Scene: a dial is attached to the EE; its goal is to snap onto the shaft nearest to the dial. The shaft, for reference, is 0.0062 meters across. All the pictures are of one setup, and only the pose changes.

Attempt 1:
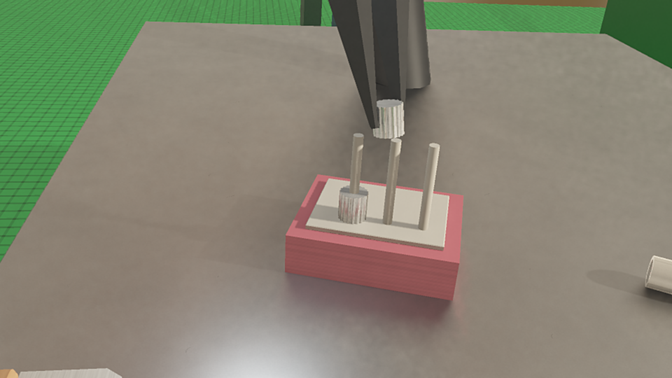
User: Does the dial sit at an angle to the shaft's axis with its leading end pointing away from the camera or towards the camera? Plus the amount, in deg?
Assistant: Towards, 5°
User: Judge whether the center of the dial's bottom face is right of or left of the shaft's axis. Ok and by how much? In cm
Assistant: Left, 0.49 cm
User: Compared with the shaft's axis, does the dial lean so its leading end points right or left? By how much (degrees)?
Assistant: Right, 8°
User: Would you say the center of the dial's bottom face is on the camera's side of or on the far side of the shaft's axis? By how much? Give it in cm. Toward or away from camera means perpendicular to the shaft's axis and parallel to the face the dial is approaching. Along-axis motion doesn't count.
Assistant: Far side, 0.01 cm
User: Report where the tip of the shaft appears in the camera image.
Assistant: (396,140)

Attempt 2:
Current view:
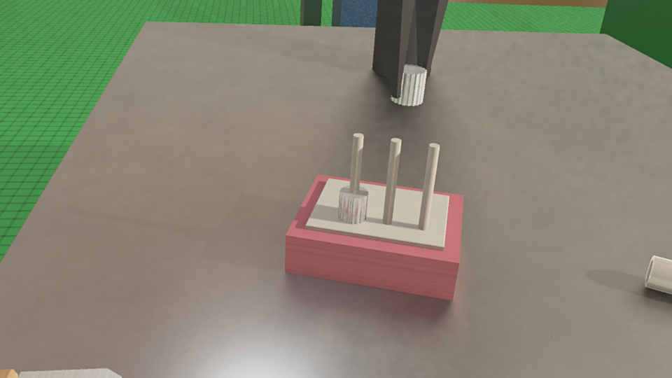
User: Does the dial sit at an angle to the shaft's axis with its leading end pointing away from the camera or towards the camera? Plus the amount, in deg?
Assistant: Away, 1°
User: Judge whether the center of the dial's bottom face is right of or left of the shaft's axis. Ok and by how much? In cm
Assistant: Right, 0.36 cm
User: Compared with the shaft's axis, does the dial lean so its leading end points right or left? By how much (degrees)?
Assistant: Left, 1°
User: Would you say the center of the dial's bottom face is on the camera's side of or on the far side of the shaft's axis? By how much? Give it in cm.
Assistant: Far side, 0.37 cm
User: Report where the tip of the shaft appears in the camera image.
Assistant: (396,140)

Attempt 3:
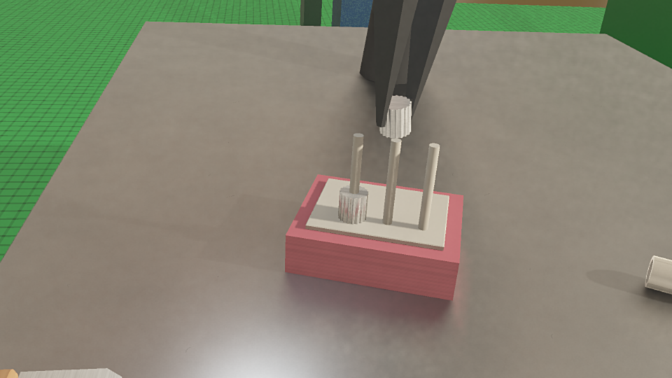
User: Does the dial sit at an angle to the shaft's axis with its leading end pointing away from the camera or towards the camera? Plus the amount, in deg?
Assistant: Away, 8°
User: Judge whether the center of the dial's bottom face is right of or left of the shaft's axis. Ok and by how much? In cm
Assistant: Left, 0.12 cm
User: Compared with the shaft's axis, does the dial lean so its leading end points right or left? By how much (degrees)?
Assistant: Right, 5°
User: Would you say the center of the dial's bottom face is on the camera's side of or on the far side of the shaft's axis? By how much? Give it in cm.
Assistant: Far side, 0.10 cm
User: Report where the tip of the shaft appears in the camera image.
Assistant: (396,140)

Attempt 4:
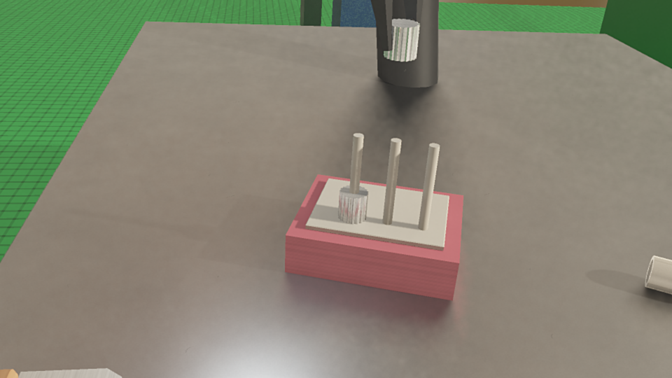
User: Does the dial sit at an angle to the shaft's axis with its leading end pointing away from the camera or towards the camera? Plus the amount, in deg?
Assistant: Away, 2°
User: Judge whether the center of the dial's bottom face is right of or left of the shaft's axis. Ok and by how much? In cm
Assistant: Left, 0.31 cm
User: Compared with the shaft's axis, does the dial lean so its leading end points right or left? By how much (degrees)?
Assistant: Right, 1°
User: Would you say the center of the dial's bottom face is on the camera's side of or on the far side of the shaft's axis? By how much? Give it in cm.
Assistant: Far side, 0.25 cm
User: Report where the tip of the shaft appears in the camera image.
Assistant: (396,140)

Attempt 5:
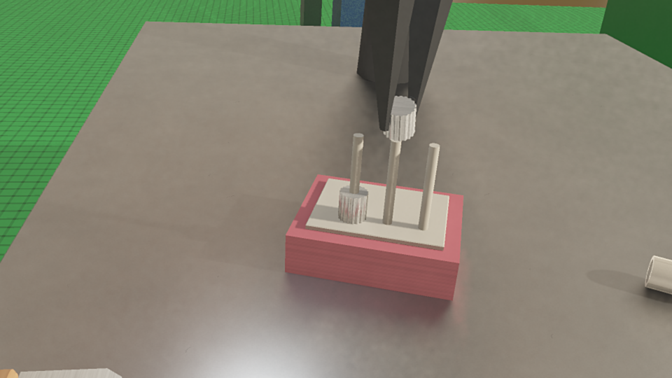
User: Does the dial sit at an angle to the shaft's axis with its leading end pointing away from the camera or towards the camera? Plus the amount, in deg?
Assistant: Away, 19°
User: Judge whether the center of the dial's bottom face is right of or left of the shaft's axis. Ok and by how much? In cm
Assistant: Right, 0.09 cm
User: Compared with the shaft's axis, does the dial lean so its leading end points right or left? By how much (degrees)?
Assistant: Right, 3°
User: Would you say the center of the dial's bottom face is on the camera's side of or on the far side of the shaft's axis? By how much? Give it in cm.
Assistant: Camera's side, 0.47 cm
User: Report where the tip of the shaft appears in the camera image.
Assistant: (396,140)
